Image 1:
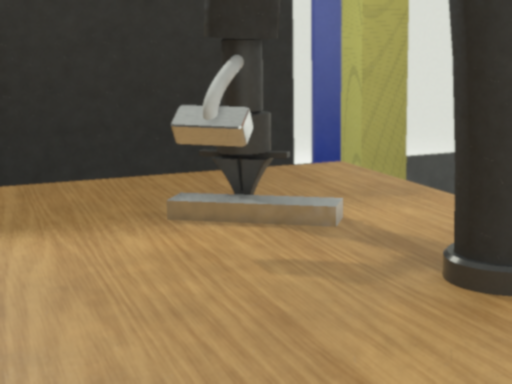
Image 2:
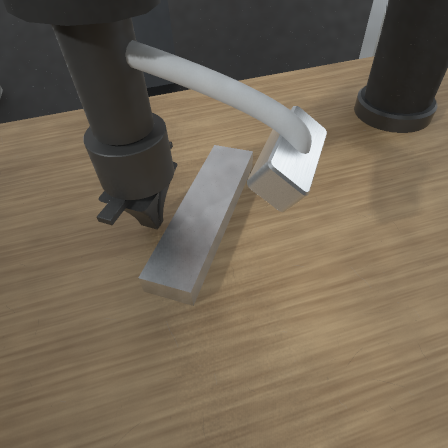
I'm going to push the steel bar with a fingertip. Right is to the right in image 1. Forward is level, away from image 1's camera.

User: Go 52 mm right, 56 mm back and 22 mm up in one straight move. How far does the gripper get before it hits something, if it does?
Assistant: About 27 mm
